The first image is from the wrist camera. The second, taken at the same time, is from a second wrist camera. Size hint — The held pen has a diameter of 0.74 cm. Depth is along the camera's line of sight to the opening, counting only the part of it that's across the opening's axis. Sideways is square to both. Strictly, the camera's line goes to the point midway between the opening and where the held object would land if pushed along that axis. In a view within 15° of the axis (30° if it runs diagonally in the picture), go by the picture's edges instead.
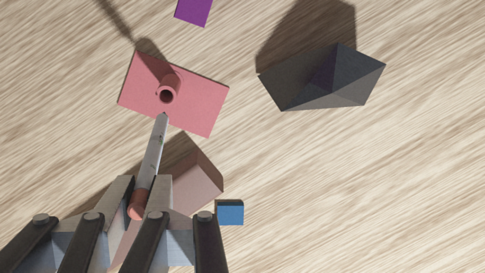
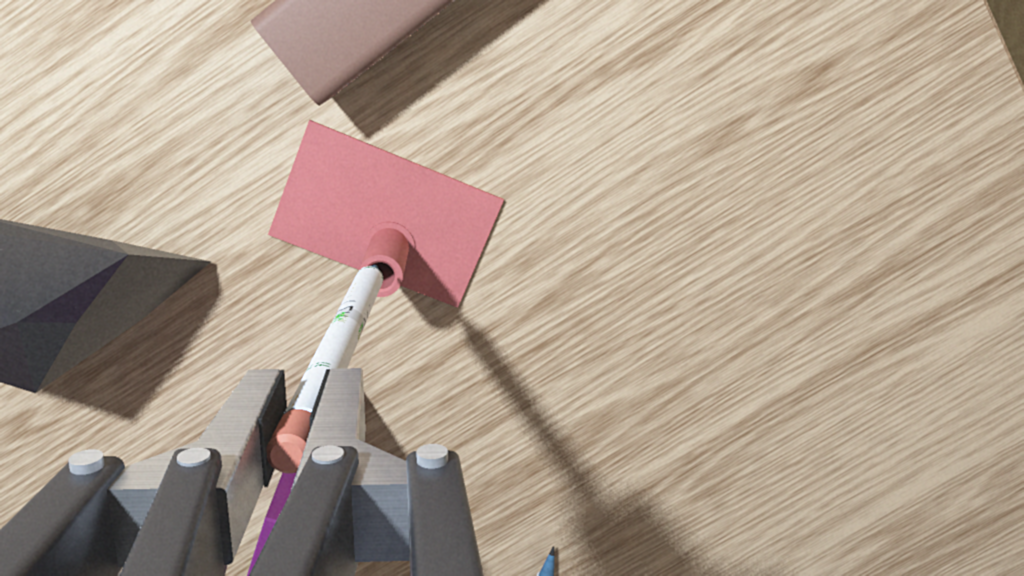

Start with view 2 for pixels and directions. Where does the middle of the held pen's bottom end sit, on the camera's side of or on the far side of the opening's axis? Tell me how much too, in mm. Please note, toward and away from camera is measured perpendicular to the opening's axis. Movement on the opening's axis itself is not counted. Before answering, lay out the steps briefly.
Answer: View 2: leading end at x=375, y=266, opening at x=380, y=276
View 1: leading end at x=164, y=112, opening at x=165, y=96
Let g be the gap along the axis, d the offset away from view 2's camera, and s the offset to the right in view 2
s ≈ -2.3 mm
In view 2 it looks -2.5 mm out along the axis: 0.29 g + 0.96 d + 0.01 s = -2.5
In view 1 it looks 9.3 mm out along the axis: 0.28 g - 0.95 d + 0.11 s = 9.3
Solving: g = 12.5 mm, d = -6.4 mm
Final answer: 6.4 mm to the camera's side
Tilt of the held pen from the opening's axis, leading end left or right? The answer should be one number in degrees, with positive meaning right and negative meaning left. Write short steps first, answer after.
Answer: Leading end at x=375, y=266
50 mm back along its center line: x=349, y=321
If it were straight, that would be at x=357, y=321
The difference has a component of 7.3 px left
At about 4.21 px/mm, that's 7.3 / 4.21 = 1.7 mm
Its back end leans asin(1.7 / 50) = 2° that way, so its leading end points right
Final answer: +2
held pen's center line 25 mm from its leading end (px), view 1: x=160, y=125
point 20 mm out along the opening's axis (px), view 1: x=162, y=105
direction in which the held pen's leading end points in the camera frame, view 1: [-0.09, -0.35, 0.93]
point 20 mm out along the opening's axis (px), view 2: x=374, y=295
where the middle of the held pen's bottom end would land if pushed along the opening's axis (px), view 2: x=379, y=255
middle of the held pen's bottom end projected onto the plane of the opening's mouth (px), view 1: x=166, y=106
